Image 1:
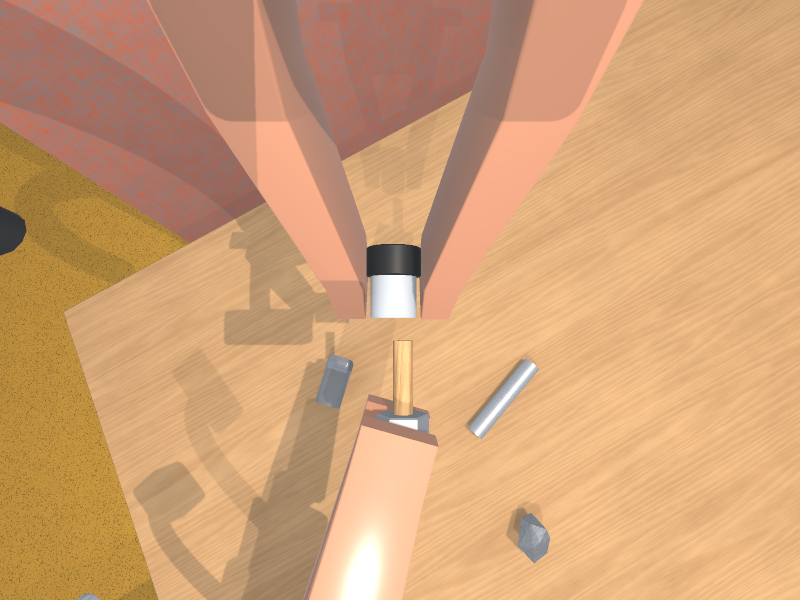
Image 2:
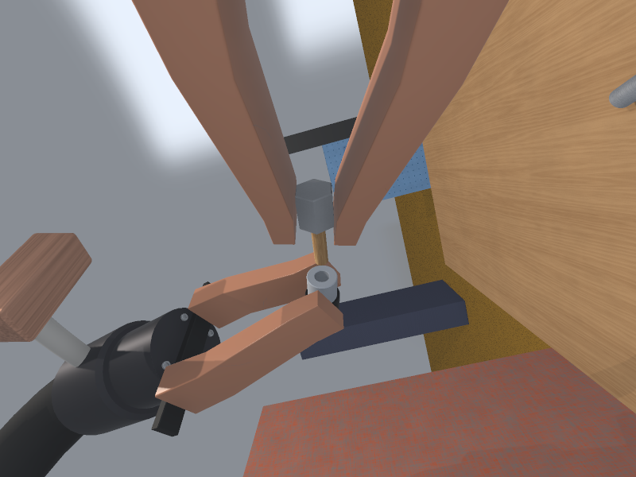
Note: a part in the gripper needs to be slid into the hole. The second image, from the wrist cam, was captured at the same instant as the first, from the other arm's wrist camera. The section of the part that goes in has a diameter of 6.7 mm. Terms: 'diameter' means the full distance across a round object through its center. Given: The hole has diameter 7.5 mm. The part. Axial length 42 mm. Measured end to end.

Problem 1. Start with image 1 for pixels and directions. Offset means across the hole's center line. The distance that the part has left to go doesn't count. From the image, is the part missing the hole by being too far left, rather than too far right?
No

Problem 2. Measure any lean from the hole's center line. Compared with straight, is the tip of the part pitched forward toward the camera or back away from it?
The tip is pitched back away from the camera.

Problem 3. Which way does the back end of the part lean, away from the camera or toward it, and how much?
Toward the camera, 4 degrees.
